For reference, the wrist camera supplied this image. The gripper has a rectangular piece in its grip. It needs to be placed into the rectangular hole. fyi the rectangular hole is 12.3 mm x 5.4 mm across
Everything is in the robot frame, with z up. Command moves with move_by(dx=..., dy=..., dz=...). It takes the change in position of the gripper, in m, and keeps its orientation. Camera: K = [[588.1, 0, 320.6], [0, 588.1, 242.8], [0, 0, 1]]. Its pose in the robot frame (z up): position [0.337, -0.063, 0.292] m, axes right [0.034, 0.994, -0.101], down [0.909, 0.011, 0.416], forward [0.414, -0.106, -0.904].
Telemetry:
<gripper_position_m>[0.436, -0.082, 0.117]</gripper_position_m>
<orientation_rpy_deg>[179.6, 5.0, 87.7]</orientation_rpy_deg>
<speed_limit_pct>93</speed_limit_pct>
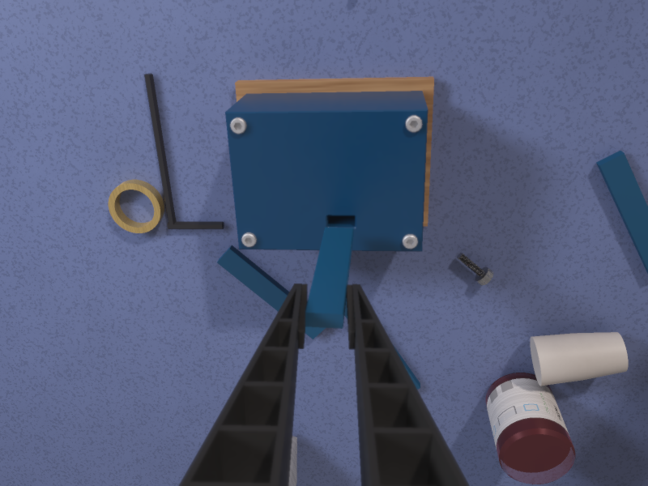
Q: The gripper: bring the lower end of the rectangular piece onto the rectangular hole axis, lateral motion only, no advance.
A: move_by(dx=0.000, dy=0.000, dz=0.000)

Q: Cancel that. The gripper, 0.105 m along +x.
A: move_by(dx=0.105, dy=0.000, dz=0.000)
